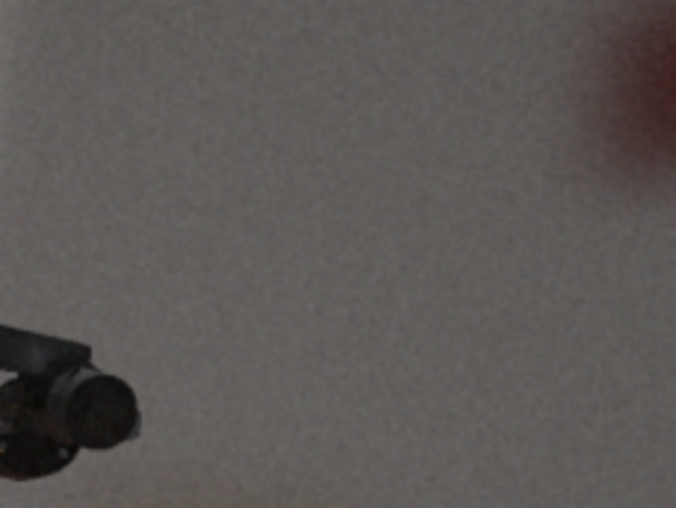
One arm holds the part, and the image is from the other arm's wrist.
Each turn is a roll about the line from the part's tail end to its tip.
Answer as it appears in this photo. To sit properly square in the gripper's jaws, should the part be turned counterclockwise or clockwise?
counterclockwise
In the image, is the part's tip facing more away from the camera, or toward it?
toward
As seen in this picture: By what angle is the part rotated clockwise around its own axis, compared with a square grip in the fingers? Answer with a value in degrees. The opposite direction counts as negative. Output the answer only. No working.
+31
